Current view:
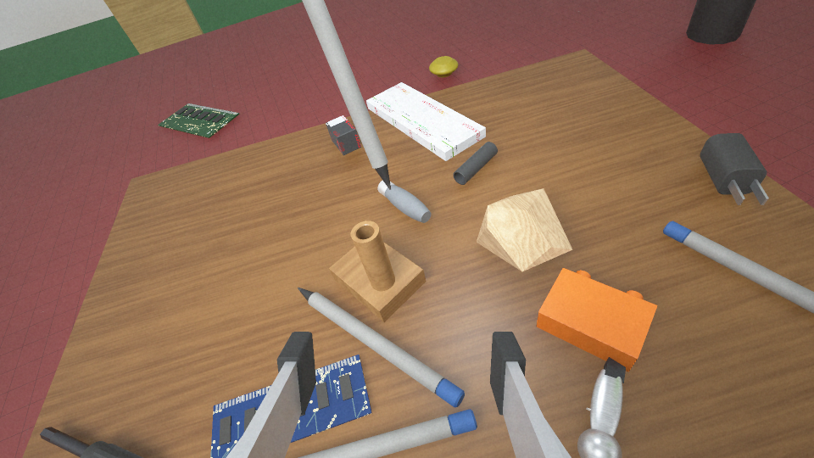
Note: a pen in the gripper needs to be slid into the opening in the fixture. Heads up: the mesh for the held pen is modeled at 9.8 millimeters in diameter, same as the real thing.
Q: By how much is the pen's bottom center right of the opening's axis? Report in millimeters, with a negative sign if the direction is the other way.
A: 21.3
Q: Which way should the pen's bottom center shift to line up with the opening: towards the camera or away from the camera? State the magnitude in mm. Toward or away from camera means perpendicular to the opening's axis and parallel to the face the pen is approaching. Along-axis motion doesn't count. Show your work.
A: Bottom at (390, 189), opening at (364, 231)
Gap along the axis ≈ 0.3 mm
Pushed straight in, it lands at (390, 189)
Its miss has a component of 32.2 px away from the camera
Scale that way ≈ 1.19 px/mm
Offset = 32.2 / 1.19 = 27.1 mm
Final answer: Towards, 27.1 mm
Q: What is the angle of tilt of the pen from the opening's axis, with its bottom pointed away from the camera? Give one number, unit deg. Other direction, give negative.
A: -21
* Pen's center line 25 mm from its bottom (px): (374, 151)
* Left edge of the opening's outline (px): (355, 234)
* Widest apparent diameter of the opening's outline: 19 px
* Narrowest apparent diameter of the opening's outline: 13 px
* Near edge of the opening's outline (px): (366, 238)
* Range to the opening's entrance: 21.6 cm
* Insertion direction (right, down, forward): [0.16, 0.66, 0.74]
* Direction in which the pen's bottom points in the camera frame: [0.34, 0.82, 0.45]
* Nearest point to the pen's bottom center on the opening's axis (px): (364, 231)
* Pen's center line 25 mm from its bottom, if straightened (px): (381, 156)
